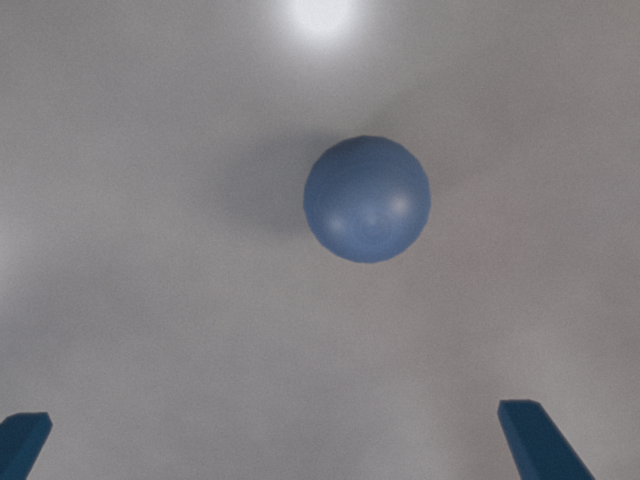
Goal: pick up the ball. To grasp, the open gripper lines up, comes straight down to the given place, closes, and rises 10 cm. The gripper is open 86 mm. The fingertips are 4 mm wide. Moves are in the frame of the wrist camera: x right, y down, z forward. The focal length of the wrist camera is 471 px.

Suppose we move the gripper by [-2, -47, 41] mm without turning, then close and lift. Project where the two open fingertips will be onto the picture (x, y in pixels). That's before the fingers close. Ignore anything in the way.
[125, 192] and [434, 183]

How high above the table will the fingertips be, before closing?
9 mm

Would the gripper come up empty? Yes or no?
No

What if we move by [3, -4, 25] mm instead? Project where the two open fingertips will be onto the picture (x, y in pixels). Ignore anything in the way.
[120, 363] and [470, 353]

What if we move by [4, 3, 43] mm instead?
[149, 371] and [453, 363]

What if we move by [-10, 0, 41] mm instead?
[97, 362] and [405, 354]
